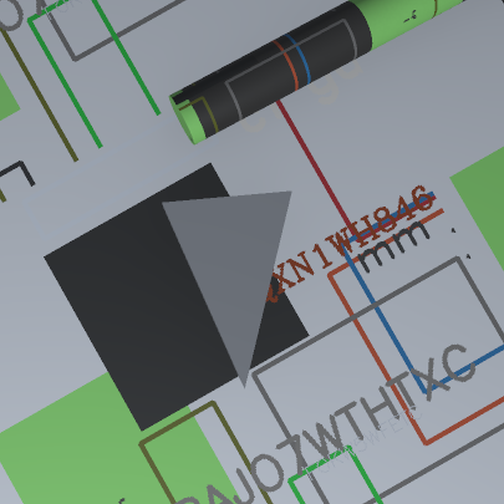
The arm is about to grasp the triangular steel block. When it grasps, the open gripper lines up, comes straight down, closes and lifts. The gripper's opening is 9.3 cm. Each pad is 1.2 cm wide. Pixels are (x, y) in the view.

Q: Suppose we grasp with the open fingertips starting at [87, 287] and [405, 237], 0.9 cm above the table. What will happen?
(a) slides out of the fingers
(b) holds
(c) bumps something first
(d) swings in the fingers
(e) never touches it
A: b
